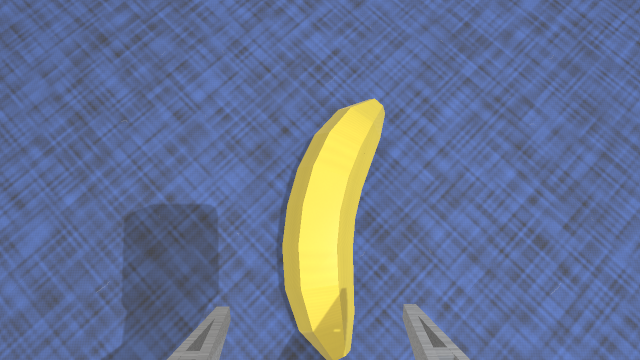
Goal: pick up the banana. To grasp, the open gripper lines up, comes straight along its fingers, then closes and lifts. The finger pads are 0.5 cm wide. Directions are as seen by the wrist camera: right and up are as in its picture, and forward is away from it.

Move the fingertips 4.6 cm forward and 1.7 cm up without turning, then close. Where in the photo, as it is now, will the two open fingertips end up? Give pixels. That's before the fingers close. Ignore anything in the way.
(257, 233) and (377, 232)

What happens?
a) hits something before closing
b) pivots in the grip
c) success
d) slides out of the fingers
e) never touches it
e
